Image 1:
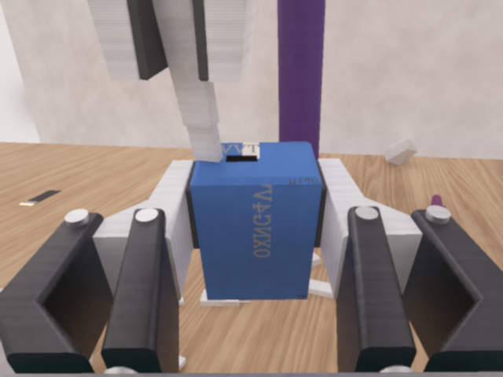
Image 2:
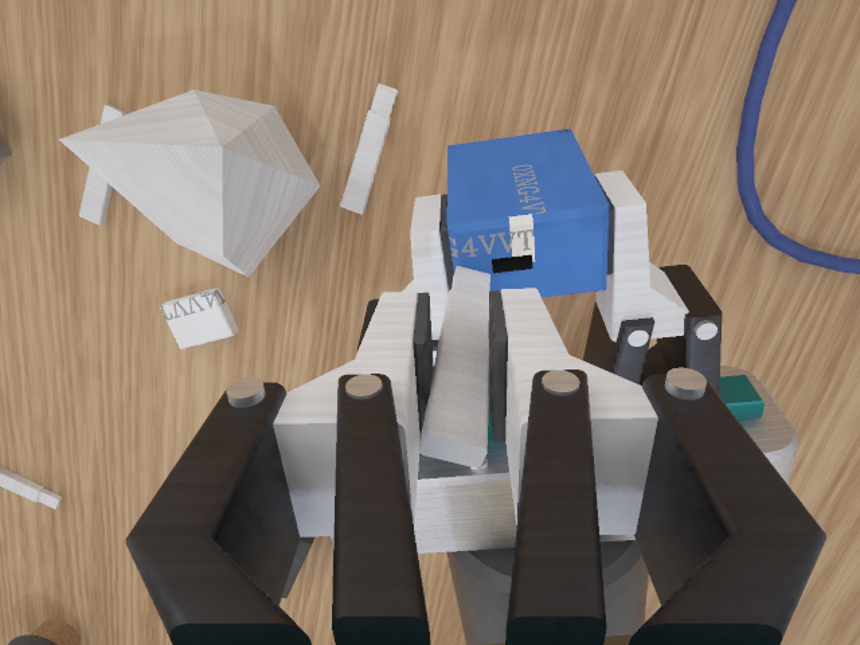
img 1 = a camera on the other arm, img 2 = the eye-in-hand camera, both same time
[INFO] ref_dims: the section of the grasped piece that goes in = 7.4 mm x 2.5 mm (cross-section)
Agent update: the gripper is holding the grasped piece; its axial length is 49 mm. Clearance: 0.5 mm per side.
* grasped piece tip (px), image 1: (208, 158)
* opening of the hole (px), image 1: (241, 158)
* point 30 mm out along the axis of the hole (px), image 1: (237, 38)
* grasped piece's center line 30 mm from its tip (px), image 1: (183, 37)
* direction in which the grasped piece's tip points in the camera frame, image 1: [0.11, 0.81, 0.58]
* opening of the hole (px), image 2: (512, 264)
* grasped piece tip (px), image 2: (472, 274)
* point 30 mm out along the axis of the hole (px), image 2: (527, 355)
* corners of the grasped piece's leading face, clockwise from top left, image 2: (456, 265), (490, 274), (487, 283), (453, 274)
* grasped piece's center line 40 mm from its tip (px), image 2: (457, 409)
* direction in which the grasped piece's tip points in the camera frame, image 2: [0.12, -0.59, 0.80]
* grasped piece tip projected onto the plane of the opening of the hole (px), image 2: (472, 272)
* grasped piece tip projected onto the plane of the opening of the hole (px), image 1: (209, 160)

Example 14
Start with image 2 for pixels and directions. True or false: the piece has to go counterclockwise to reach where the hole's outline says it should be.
True.

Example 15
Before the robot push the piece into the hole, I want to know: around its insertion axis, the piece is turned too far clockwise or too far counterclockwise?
Too far clockwise

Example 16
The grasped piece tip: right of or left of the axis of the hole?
left

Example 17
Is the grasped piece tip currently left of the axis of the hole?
yes

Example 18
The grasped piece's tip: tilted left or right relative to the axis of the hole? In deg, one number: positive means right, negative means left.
5

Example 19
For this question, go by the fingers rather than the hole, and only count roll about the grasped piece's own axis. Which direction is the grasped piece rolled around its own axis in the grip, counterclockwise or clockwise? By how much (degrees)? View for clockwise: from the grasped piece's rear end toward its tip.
clockwise, 16°
